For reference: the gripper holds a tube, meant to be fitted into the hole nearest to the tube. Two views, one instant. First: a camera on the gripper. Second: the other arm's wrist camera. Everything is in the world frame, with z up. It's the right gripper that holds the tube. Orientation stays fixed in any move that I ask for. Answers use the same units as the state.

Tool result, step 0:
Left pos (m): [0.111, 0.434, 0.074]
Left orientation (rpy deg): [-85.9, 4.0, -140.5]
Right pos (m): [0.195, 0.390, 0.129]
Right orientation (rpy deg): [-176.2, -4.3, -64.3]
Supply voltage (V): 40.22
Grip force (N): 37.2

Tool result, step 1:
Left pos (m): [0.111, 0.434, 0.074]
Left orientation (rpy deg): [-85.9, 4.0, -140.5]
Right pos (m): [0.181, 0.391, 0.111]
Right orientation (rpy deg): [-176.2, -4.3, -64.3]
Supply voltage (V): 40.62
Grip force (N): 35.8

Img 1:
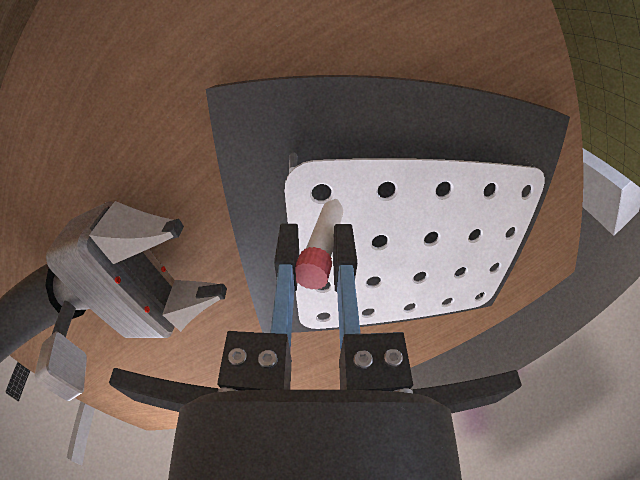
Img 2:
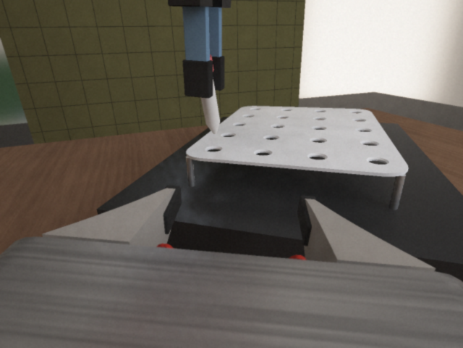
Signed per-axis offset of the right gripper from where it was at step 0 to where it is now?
[-0.014, 0.001, -0.018]
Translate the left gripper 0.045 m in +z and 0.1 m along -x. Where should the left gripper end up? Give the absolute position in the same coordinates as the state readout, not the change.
[0.011, 0.434, 0.119]
